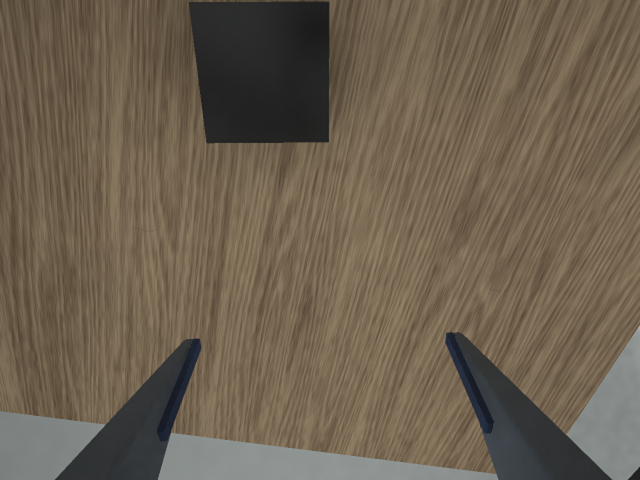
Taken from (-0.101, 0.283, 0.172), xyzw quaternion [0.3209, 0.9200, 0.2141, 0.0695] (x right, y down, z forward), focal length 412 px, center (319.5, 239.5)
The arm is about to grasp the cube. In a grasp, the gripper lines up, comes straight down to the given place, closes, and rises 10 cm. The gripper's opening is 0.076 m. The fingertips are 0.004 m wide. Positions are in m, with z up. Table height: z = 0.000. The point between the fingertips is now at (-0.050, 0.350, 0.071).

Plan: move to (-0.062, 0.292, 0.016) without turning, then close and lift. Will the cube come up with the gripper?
No
